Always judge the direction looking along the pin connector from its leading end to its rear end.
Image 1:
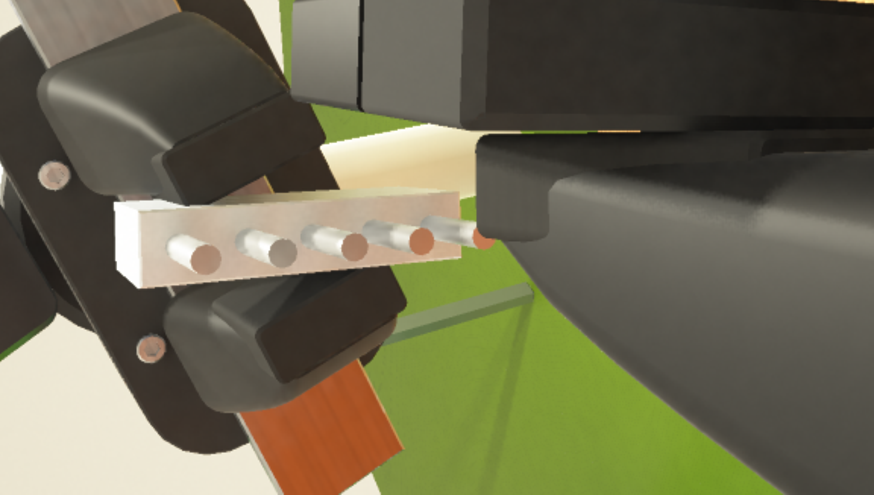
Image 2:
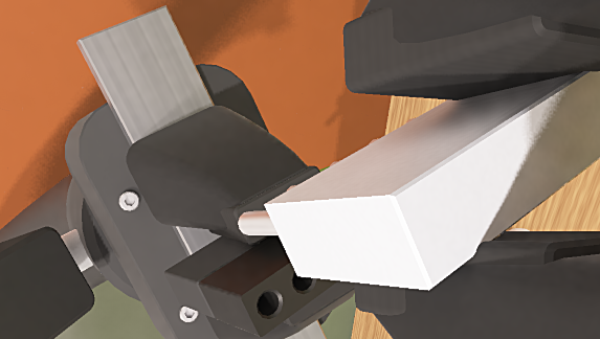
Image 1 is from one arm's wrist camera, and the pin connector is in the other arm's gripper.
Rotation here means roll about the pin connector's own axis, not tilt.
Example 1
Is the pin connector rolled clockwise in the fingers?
yes
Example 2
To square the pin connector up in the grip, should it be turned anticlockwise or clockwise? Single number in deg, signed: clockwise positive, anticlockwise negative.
-25
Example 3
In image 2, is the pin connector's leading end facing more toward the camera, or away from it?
away
